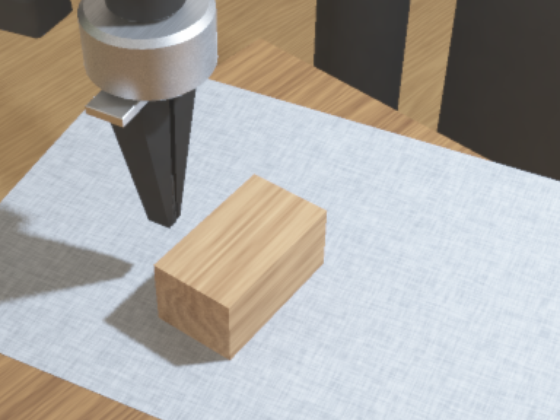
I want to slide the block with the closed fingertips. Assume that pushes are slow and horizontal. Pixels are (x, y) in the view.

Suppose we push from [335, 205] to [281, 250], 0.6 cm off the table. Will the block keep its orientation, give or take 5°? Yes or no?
Yes
